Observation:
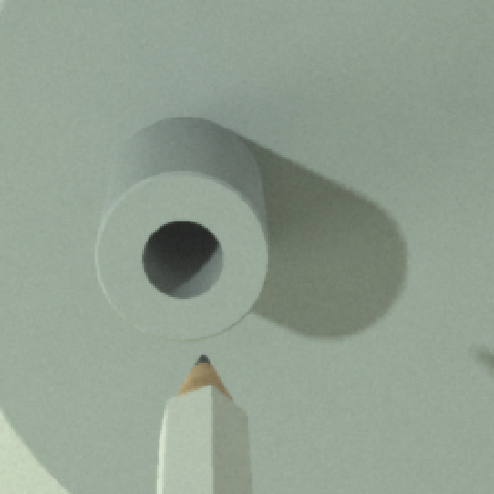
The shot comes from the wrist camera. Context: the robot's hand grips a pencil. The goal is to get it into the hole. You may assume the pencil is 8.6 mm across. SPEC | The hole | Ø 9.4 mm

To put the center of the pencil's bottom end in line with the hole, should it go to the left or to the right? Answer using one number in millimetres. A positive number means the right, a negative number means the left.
-2.4

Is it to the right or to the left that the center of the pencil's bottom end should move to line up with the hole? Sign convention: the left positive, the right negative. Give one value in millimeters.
2.4

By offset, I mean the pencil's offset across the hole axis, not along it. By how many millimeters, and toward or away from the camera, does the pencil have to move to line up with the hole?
2.8 mm toward the camera.

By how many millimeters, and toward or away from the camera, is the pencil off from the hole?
2.8 mm away from the camera.

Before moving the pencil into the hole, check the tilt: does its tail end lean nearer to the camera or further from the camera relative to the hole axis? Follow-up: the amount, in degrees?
0 deg
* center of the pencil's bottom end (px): [203, 358]
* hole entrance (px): [183, 260]
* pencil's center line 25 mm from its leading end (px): [203, 467]
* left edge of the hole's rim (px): [142, 259]
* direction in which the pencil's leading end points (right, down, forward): [-0.01, -0.49, 0.87]
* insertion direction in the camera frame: [-0.01, -0.49, 0.87]

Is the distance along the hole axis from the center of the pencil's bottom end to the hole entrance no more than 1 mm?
no
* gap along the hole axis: 23.0 mm
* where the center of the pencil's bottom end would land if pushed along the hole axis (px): [203, 283]
